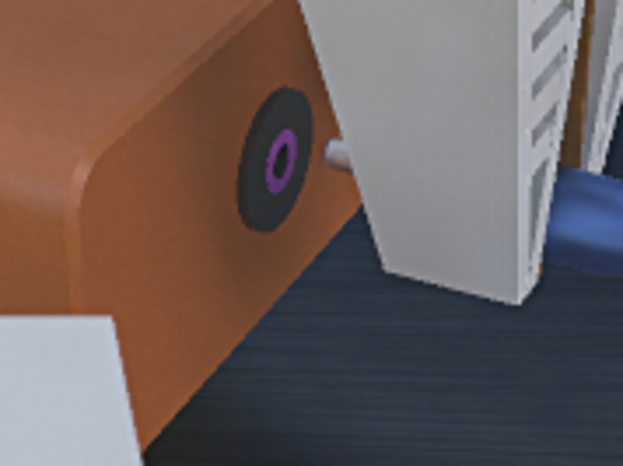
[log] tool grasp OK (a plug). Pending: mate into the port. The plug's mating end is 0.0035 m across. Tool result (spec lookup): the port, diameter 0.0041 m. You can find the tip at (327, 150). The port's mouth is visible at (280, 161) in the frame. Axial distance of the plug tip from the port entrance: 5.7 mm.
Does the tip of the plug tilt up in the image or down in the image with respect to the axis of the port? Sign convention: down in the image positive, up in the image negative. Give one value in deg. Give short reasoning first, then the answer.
Tip at (327, 150)
30 mm back along its center line: (587, 221)
If it were straight, that would be at (589, 212)
The difference has a component of 9.6 px down in the image
At about 9.61 px/mm, that's 9.6 / 9.61 = 1.0 mm
Its tail end leans asin(1.0 / 30) = 2° that way, so its tip points up in the image
=> -2
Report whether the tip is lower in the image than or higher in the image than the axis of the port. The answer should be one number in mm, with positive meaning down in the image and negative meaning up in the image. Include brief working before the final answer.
Tip at (327, 150), port at (280, 161)
Gap along the axis ≈ 5.7 mm
Pushed straight in, it lands at (281, 139)
Its miss has a component of 21.3 px up in the image
Scale that way ≈ 8.9 px/mm
Offset = 21.3 / 8.9 = 2.4 mm
=> -2.4
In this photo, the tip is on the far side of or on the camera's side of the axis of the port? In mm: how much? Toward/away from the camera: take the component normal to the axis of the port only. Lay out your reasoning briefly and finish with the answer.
Tip at (327, 150), port at (280, 161)
Gap along the axis ≈ 5.7 mm
Pushed straight in, it lands at (281, 139)
Its miss has a component of 4.6 px towards the camera
Scale that way ≈ 3.47 px/mm
Offset = 4.6 / 3.47 = 1.3 mm
=> 1.3 mm to the camera's side
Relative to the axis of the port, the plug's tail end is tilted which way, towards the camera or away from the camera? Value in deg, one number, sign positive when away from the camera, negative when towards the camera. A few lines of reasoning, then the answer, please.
If it were straight, the plug would be seen about 68° from end-on
It's seen about 69° from end-on
Its tail end leans 69 - 68 = 1° away from the camera, so its tip points towards the camera
=> 1
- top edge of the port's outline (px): (285, 144)
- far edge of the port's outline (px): (287, 163)
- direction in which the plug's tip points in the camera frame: [-0.85, -0.27, 0.45]
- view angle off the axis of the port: 67°
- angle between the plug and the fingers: 92°
